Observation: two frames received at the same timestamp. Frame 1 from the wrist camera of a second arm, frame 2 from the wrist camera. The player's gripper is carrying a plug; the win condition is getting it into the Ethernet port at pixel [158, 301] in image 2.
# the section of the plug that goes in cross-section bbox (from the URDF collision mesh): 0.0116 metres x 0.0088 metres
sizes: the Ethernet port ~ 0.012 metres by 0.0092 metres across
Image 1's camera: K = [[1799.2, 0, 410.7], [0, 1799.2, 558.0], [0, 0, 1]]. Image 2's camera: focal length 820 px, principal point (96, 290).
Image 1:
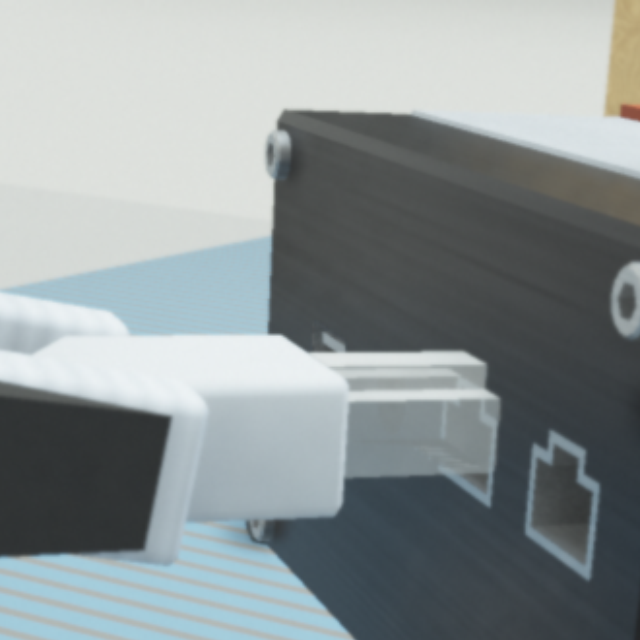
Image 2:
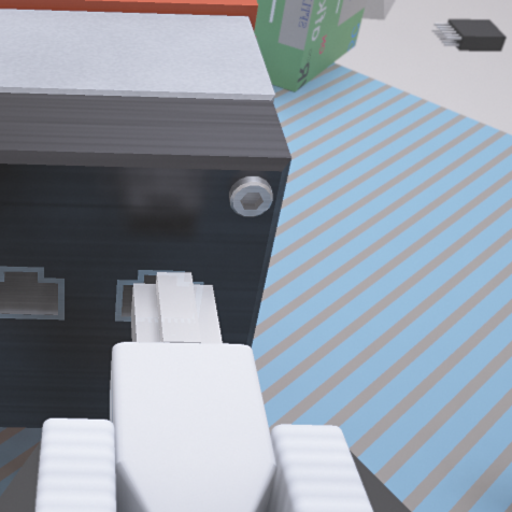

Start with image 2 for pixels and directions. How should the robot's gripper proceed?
Move the plug 2 mm to the left and 9 mm away from the viewer. Then guide it straight in.
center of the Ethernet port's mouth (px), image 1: (561, 510)
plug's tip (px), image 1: (472, 418)
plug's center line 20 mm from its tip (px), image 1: (256, 424)
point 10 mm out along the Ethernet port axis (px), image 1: (461, 515)
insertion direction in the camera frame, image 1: [0.93, -0.05, 0.36]
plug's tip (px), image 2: (170, 300)
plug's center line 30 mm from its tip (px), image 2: (188, 461)
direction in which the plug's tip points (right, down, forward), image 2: [0.00, -0.64, 0.77]
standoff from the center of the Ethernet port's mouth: 10 mm
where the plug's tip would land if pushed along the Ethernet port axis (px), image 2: (166, 258)
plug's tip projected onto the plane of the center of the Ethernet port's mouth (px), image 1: (573, 416)
